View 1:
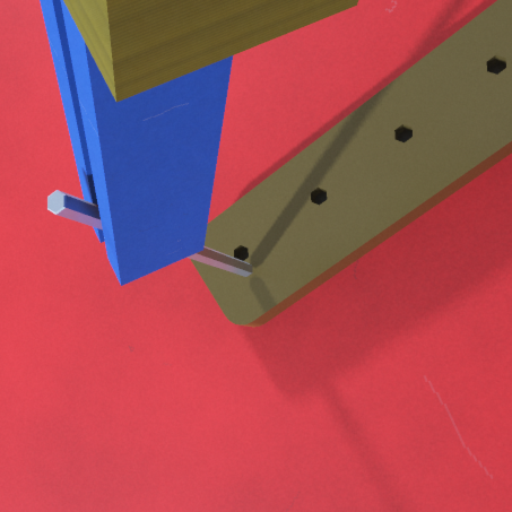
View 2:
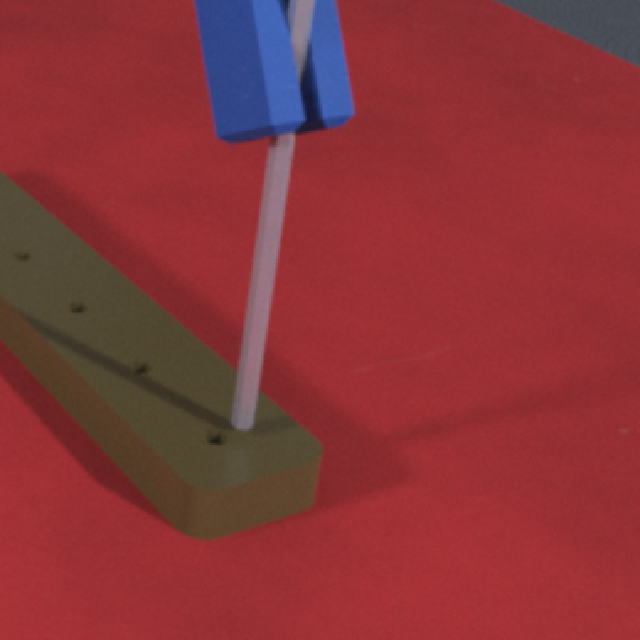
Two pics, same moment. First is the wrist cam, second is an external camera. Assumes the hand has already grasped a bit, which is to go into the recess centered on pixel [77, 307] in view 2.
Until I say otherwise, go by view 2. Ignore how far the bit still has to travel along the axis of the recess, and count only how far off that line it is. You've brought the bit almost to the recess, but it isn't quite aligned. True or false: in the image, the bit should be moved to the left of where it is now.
True

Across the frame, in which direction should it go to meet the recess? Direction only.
left

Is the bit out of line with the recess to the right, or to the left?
right

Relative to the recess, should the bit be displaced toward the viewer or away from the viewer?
Away from the viewer

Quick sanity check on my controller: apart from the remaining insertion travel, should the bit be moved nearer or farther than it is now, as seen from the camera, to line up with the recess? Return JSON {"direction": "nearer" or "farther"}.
{"direction": "farther"}
